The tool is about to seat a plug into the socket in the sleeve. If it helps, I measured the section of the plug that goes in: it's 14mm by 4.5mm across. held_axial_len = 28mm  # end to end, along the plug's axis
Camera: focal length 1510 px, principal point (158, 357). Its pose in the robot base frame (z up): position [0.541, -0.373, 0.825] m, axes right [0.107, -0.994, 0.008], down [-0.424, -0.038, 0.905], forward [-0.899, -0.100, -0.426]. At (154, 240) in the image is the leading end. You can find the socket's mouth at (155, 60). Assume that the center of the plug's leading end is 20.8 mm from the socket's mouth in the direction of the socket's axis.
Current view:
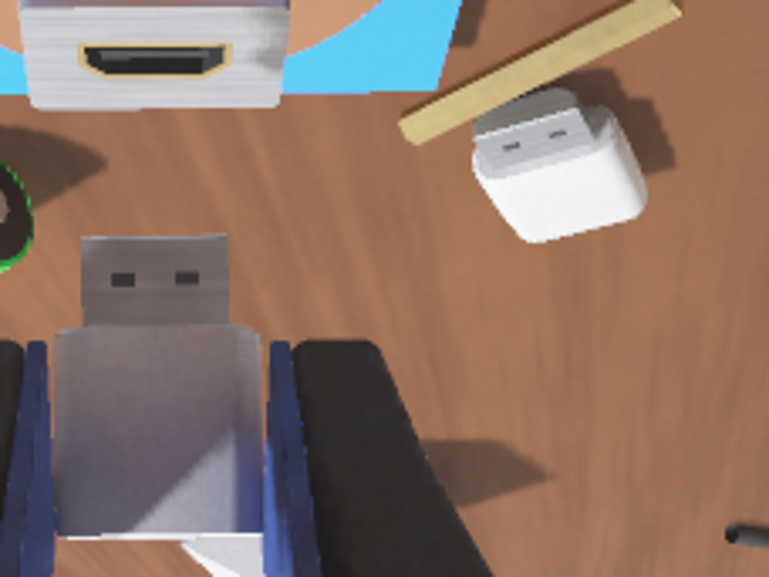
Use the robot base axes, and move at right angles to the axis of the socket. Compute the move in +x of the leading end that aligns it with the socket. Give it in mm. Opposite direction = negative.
0.8
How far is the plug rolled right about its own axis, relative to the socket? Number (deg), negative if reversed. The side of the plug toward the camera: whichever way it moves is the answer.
0
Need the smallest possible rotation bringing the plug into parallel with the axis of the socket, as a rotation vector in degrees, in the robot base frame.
[-2, 16, 0]
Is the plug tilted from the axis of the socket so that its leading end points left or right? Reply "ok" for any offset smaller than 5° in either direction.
ok
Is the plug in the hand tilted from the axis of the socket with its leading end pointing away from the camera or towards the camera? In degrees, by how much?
16° towards
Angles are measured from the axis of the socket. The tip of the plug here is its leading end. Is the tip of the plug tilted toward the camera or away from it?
toward
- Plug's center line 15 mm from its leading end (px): (156, 394)
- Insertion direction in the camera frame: [-0.01, -0.90, 0.43]
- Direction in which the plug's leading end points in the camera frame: [-0.02, -0.99, 0.16]
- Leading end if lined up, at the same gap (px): (156, 237)
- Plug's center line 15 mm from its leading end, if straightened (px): (155, 381)
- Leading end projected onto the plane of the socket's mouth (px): (152, 64)
